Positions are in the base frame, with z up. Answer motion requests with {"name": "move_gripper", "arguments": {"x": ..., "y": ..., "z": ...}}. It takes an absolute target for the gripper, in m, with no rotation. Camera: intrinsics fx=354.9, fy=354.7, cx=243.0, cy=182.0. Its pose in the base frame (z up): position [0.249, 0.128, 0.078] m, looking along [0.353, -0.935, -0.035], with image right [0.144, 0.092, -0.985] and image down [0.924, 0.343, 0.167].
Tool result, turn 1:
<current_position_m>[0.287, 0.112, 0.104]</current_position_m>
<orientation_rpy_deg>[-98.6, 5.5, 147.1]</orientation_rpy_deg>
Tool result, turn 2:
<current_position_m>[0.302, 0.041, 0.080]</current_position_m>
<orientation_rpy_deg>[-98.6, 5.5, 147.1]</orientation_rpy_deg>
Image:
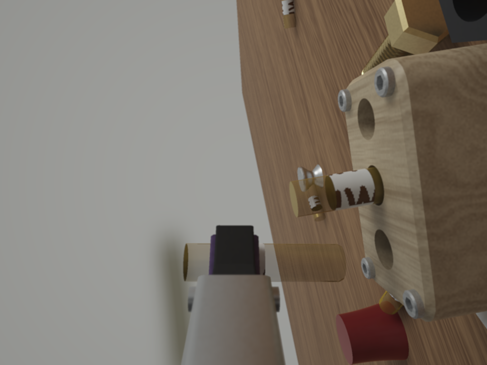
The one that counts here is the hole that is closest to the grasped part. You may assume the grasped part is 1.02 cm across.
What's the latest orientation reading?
[-98.6, 5.5, 147.1]
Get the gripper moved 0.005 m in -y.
{"name": "move_gripper", "arguments": {"x": 0.302, "y": 0.036, "z": 0.080}}
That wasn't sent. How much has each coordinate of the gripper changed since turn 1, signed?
[0.015, -0.071, -0.024]
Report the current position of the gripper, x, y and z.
[0.302, 0.041, 0.080]
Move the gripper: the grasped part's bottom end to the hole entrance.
{"name": "move_gripper", "arguments": {"x": 0.303, "y": 0.037, "z": 0.066}}
